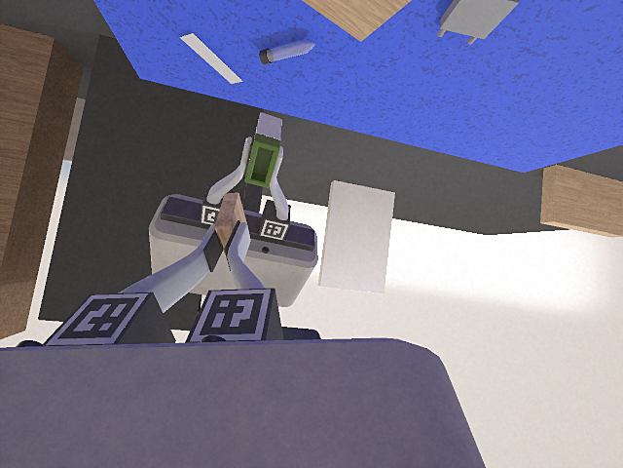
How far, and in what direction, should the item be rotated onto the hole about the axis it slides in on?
23 degrees clockwise

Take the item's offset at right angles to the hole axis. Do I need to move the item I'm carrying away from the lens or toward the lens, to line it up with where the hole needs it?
I need to move it toward the lens.

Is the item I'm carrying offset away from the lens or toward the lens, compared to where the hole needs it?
It's offset away from the lens.

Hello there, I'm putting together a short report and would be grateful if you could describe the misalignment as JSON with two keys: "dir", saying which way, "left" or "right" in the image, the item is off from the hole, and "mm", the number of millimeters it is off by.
{"dir": "left", "mm": 7.5}

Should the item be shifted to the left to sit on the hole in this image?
No

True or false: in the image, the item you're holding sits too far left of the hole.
True
